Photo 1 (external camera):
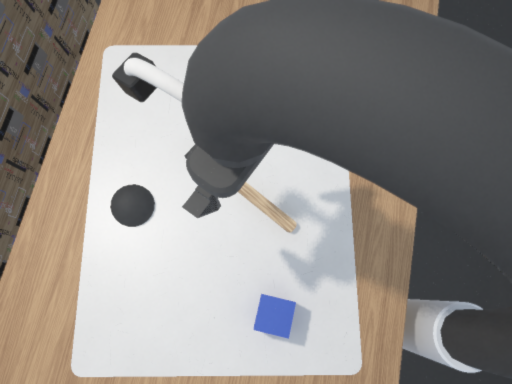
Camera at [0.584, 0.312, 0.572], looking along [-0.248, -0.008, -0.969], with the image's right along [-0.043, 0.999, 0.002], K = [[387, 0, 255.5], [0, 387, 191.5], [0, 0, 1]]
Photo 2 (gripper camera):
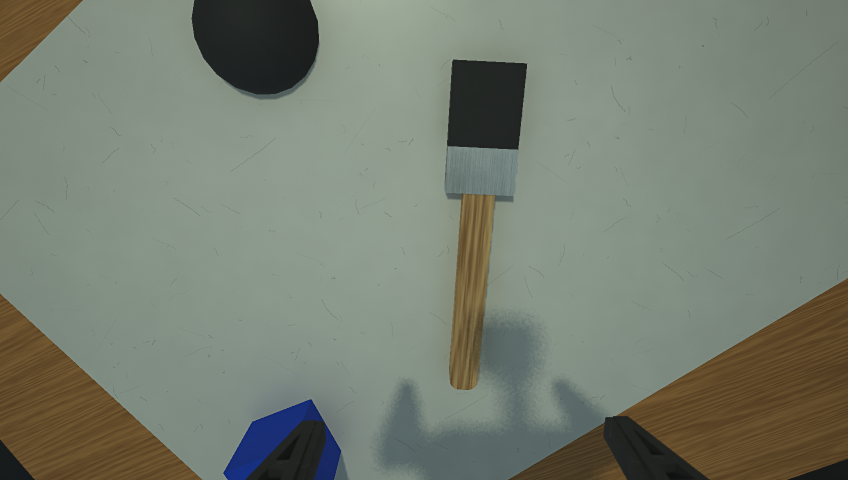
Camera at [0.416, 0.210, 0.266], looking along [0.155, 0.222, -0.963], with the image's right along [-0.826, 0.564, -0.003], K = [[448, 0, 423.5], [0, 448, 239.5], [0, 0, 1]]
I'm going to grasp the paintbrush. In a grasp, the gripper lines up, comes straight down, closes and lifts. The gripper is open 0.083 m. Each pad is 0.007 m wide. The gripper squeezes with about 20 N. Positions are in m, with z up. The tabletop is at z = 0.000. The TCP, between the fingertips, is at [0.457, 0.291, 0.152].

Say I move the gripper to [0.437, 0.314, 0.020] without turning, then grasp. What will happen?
The fingers miss it, and close on air.

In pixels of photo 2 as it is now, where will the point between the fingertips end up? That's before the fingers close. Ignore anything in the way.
[495, 288]

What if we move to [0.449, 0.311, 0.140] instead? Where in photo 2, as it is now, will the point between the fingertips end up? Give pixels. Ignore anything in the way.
[514, 435]

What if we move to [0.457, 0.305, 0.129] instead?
[479, 410]

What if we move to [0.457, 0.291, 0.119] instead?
[456, 367]

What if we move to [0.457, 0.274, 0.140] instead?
[431, 364]
